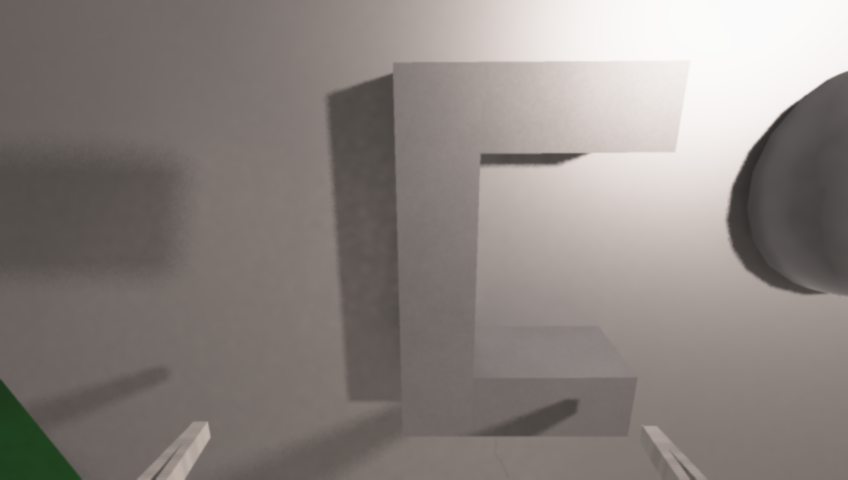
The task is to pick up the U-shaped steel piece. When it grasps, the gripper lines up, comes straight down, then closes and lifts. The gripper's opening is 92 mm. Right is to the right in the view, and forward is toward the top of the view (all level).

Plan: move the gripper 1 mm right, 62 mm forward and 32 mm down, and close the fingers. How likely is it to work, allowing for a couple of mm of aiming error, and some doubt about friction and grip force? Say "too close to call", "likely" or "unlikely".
unlikely

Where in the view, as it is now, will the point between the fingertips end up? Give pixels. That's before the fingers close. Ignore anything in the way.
(431, 124)

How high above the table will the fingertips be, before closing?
9 mm
